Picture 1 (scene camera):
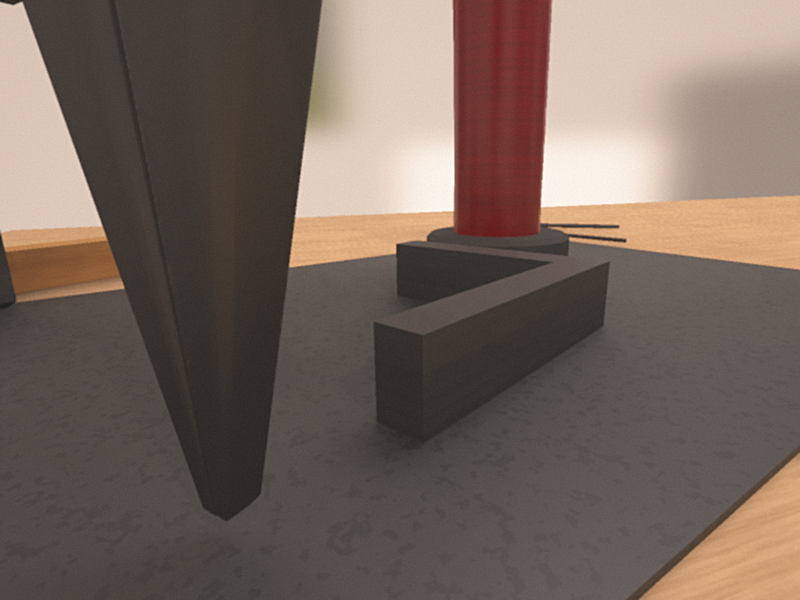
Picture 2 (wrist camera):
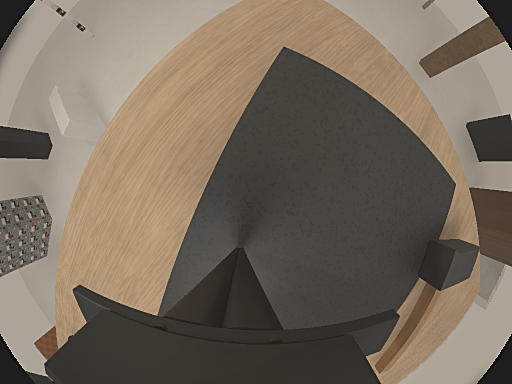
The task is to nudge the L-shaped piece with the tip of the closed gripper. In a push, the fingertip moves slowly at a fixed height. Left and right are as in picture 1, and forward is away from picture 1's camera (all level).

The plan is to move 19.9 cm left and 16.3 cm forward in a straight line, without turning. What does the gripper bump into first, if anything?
The mallet
